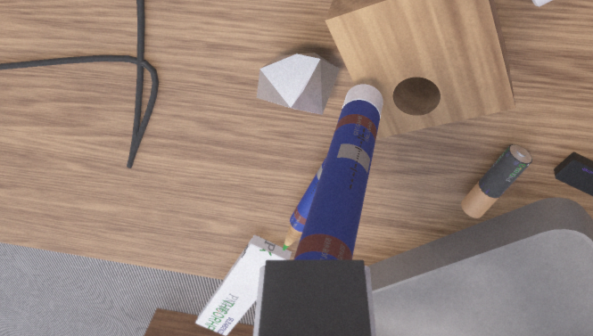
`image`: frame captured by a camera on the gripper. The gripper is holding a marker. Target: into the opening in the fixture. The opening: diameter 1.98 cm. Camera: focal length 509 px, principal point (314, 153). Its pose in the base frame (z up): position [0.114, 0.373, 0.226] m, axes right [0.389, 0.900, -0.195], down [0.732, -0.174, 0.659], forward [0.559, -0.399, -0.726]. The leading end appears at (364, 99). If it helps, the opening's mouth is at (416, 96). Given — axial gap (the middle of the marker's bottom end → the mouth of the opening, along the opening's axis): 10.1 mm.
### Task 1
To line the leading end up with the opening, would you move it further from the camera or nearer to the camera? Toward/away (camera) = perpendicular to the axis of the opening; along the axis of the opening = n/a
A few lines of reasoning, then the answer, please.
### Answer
Leading end at (364, 99), opening at (416, 96)
Gap along the axis ≈ 10.1 mm
Pushed straight in, it lands at (367, 85)
Its miss has a component of 4.5 px nearer to the camera
Scale that way ≈ 1.95 px/mm
Offset = 4.5 / 1.95 = 2.3 mm
Answer: further

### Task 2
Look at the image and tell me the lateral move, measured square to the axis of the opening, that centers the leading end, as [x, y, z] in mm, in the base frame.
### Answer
[10.8, 18.2, 0.0]

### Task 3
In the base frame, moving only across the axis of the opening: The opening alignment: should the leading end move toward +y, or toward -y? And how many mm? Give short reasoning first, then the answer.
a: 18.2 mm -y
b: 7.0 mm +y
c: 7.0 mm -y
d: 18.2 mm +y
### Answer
Move to the right ≈ 21.1 mm, along [0.42, 0.91, 0.00]
Move further from the camera ≈ 2.3 mm, along [0.91, -0.42, 0.00]
y: 21.1 × 0.91 + 2.3 × -0.42 = 18.2 mm
Answer: d

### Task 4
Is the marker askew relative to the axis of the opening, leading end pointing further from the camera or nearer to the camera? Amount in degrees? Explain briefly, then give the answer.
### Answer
Leading end at (364, 99)
50 mm back along its center line: (345, 173)
If it were straight, that would be at (346, 185)
The difference has a component of 10.9 px nearer to the camera
At about 2.09 px/mm, that's 10.9 / 2.09 = 5.2 mm
Its back end leans asin(5.2 / 50) = 6° that way, so its leading end points further from the camera
Answer: further, 6 degrees

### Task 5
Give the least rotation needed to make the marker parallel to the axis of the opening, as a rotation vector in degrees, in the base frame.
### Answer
[2, 6, 0]

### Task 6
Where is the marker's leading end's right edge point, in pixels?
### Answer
(380, 102)

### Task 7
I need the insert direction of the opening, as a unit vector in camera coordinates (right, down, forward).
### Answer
[0.20, -0.66, 0.73]

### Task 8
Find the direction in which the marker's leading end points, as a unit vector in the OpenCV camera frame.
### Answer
[0.21, -0.58, 0.79]

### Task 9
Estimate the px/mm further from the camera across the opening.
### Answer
2.0

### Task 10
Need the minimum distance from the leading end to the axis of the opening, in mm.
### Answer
21.2 mm
